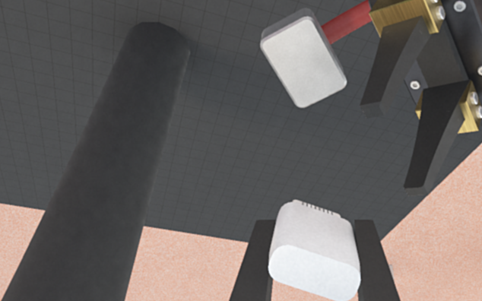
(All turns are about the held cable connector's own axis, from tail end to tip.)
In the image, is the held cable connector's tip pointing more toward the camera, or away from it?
Away
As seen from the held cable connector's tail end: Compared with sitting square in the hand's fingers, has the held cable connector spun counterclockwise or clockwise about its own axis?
Clockwise
